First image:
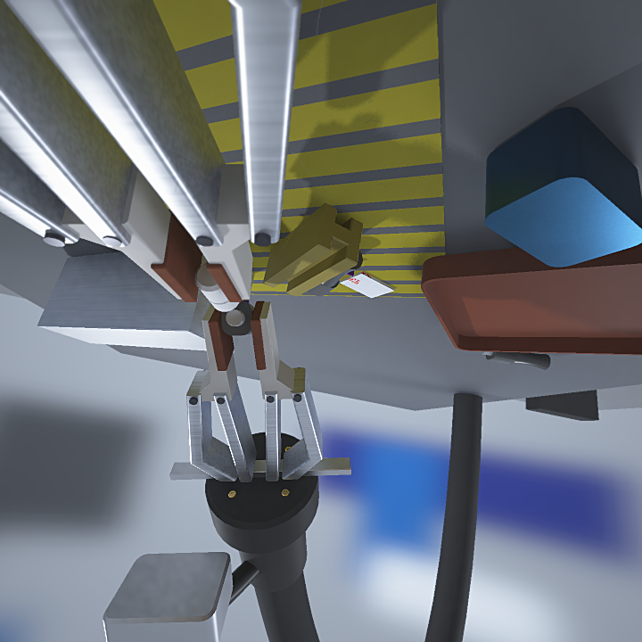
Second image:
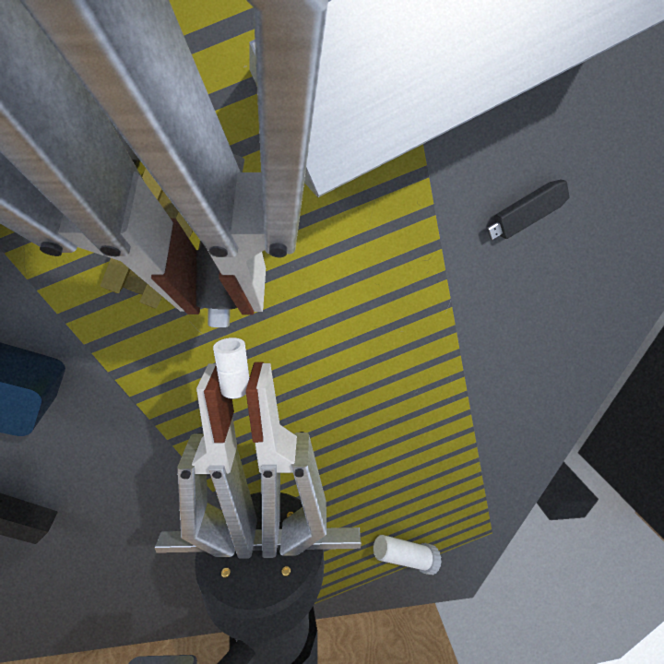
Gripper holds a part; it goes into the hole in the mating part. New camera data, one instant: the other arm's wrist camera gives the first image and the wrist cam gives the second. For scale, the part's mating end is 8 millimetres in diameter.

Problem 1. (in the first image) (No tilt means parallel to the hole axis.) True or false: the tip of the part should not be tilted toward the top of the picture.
False

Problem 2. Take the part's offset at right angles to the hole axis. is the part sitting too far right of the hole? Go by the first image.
yes

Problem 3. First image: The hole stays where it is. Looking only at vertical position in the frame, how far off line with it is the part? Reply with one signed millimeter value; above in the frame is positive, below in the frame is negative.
-5.1 mm

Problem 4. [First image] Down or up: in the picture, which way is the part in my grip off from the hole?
down

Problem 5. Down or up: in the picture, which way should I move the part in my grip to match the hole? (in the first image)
up

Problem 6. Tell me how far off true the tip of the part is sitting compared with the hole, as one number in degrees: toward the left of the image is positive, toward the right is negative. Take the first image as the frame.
-5°

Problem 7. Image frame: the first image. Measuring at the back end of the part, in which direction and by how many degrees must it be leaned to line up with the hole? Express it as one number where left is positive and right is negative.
-5°

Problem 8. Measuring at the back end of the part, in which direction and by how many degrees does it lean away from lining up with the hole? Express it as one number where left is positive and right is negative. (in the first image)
+5°
